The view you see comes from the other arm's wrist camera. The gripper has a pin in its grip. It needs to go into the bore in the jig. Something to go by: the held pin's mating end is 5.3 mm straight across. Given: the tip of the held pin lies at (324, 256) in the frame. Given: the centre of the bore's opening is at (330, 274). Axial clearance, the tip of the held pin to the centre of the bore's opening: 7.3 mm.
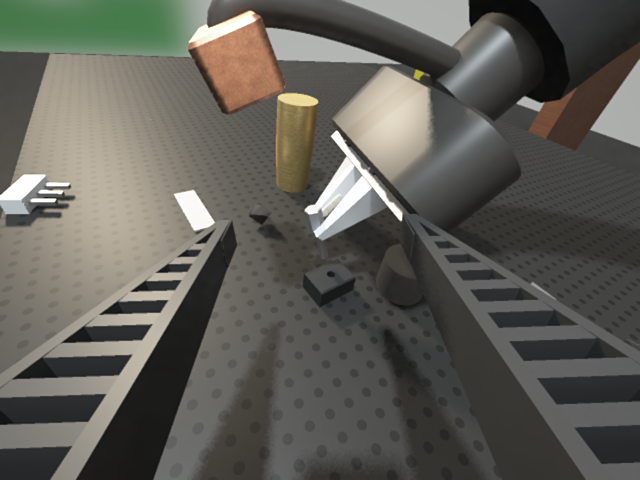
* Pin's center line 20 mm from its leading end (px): (318, 232)
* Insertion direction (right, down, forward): [-0.12, 0.76, 0.64]
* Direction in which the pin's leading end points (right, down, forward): [0.20, 0.79, 0.58]
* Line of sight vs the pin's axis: 51.6 degrees
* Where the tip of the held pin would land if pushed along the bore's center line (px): (322, 264)
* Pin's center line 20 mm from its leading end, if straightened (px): (328, 233)
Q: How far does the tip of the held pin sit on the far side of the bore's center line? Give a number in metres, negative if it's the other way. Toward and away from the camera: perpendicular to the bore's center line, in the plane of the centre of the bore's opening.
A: 0.008
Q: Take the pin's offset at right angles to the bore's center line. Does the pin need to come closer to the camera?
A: Yes.
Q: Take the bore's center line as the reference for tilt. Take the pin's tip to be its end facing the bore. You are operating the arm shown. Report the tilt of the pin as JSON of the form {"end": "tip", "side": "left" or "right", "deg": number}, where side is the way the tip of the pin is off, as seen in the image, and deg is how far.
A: {"end": "tip", "side": "right", "deg": 18.7}
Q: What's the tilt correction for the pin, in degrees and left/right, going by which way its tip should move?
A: 18.7° left
